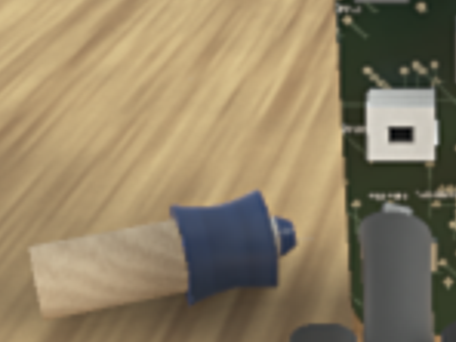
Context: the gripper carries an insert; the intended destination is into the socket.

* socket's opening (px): (400, 134)
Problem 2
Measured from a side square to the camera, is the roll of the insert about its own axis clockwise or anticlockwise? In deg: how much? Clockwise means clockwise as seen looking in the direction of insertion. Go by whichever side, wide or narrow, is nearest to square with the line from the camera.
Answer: Unclear from this view: somewhere between 40 degrees clockwise and 7 degrees clockwise. I'd look again from closer, or from another side.
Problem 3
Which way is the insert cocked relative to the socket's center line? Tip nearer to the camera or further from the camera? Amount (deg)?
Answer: 0 degrees
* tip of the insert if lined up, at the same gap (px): (393, 205)
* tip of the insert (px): (394, 212)
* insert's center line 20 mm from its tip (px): (397, 288)
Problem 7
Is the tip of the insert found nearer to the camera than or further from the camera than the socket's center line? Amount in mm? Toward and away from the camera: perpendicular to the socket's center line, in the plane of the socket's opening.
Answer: 1 mm further
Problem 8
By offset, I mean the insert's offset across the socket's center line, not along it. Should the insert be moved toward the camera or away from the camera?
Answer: toward the camera
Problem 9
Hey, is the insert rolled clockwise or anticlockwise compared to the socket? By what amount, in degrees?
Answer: Unclear from this view: somewhere between 43 degrees clockwise and 11 degrees clockwise. A closer look or another angle would help.
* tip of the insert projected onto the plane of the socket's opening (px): (402, 141)
